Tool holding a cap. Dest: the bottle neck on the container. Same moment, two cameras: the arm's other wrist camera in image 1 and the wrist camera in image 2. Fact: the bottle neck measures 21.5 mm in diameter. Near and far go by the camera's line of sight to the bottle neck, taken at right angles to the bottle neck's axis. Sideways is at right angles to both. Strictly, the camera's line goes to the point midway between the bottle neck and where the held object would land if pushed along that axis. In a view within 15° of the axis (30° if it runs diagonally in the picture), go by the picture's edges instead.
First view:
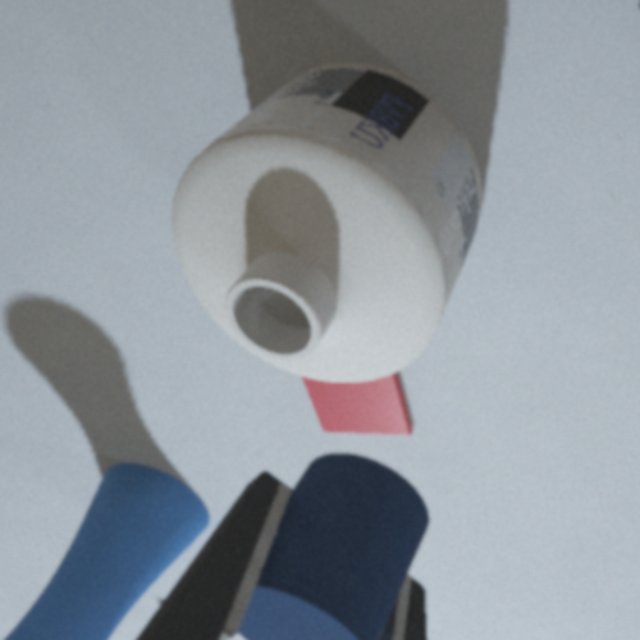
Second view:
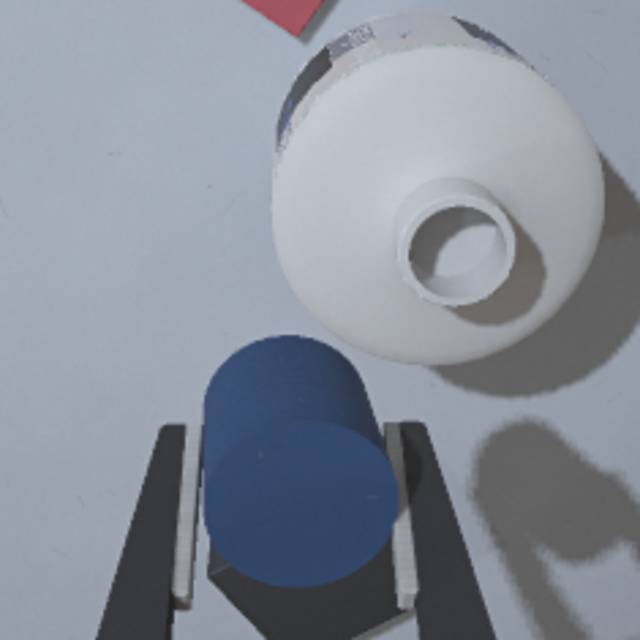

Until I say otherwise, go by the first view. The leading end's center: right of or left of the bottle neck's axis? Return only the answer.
Right
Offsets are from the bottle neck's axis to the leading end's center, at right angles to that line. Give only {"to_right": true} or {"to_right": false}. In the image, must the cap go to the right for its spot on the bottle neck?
{"to_right": false}
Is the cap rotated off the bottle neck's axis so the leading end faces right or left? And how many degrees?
5 degrees right
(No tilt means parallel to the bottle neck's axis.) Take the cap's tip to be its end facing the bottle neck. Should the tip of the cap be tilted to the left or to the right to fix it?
The tip should be tilted to the left.
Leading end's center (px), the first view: (366, 500)
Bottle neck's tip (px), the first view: (272, 321)
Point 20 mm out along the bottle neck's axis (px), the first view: (229, 380)
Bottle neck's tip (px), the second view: (457, 252)
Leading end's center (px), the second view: (285, 410)
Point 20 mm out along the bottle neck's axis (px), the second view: (477, 299)
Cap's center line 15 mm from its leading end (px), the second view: (293, 458)
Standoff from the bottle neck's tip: 32.7 mm
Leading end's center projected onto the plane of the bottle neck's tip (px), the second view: (285, 319)
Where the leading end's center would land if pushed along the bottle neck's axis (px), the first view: (412, 387)
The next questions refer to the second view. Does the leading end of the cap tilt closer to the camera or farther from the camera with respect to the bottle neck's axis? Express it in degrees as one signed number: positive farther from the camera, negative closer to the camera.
+3
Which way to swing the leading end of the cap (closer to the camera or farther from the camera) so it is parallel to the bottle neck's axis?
Closer
